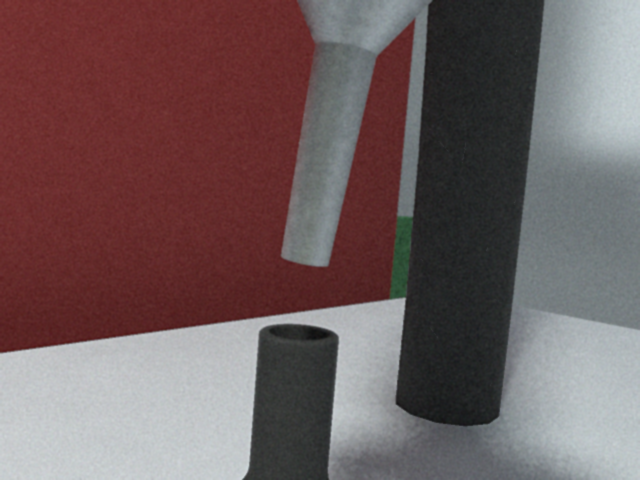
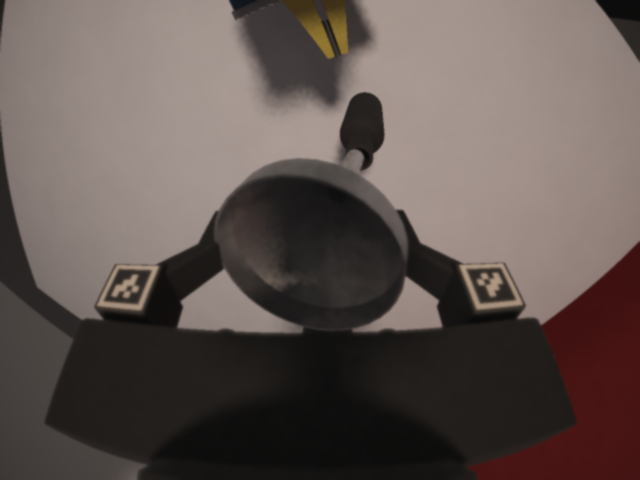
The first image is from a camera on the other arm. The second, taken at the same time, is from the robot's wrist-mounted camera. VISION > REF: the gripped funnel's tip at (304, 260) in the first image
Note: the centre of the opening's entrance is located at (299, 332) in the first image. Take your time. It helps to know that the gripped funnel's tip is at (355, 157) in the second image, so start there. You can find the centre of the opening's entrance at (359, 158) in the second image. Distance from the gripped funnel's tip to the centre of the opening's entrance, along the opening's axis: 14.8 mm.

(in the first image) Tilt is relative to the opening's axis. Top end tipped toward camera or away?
toward
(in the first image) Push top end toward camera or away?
away
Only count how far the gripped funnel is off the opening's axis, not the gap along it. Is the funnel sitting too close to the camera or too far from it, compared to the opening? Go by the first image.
Too close
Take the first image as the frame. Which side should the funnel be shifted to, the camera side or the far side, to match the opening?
The far side, 6.6 mm.
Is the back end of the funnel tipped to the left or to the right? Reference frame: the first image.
right
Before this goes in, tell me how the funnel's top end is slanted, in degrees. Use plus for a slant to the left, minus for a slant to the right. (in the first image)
-6.4°
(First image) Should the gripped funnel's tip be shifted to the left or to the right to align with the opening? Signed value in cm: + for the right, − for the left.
0.01
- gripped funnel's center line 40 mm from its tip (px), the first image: (348, 34)
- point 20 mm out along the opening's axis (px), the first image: (307, 229)
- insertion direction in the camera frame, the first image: [-0.08, 0.99, 0.09]
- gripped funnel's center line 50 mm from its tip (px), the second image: (330, 209)
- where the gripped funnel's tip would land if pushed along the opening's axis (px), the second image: (356, 147)
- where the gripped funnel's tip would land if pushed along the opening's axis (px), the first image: (298, 341)
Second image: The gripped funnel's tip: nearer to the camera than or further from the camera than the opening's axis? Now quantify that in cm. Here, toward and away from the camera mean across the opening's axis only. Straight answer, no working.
nearer, 0.62 cm
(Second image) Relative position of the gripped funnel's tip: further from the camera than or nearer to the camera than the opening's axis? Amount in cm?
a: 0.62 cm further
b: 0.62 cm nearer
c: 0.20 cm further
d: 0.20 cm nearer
b
